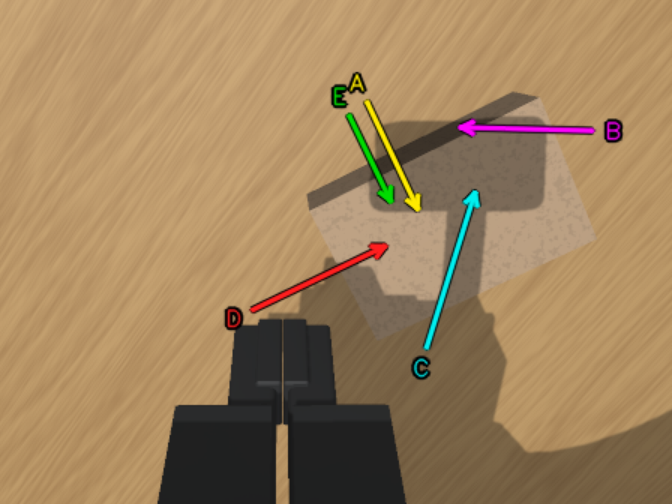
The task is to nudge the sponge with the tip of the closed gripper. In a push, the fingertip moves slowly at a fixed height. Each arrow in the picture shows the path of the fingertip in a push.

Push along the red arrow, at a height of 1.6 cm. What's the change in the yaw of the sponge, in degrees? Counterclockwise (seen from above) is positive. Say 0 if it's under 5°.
0
